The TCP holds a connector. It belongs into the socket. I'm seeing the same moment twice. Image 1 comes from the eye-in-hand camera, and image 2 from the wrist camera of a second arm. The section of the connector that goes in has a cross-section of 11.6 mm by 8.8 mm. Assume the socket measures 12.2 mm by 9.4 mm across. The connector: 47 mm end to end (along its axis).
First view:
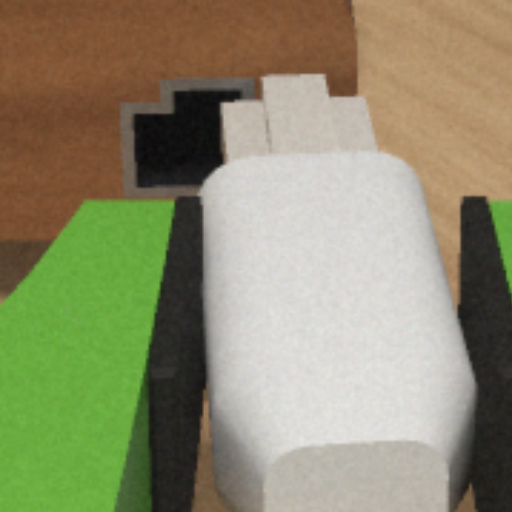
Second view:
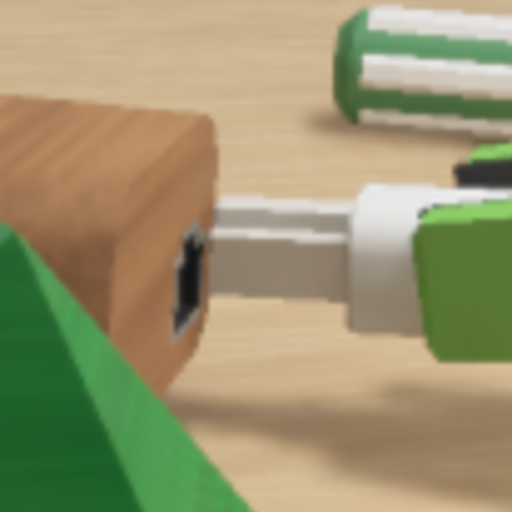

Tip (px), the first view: [293, 133]
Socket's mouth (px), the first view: [208, 150]
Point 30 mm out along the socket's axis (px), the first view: [207, 376]
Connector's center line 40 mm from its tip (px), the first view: [344, 435]
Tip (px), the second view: [216, 250]
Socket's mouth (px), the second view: [188, 287]
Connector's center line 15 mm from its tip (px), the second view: [354, 258]
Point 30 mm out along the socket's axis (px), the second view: [467, 318]
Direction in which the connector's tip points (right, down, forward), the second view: [-0.99, -0.07, 0.13]
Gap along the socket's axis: 1 mm
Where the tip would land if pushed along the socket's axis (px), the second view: [204, 249]
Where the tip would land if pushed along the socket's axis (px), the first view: [292, 124]

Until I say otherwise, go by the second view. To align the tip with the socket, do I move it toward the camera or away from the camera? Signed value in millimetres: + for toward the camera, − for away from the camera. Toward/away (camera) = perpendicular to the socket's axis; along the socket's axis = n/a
6

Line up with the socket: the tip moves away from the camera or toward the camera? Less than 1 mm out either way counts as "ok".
Toward

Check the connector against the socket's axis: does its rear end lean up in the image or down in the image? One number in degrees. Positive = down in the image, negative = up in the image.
-3.1

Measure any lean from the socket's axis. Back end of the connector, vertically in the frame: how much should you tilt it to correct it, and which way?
3.1°, down

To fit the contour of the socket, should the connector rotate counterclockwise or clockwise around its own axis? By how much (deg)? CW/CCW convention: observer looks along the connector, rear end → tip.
Clockwise, 0.5°

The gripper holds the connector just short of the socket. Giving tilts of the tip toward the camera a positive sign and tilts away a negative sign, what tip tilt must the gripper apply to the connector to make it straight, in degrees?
-2.1°

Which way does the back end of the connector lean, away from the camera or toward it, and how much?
Away from the camera, 2.1 degrees.

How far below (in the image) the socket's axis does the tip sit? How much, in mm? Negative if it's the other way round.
-4

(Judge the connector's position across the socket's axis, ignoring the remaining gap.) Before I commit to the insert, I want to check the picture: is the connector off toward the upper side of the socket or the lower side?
It's off toward the upper side in the picture.

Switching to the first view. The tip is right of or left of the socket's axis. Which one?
Right

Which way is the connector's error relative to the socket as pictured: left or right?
Right
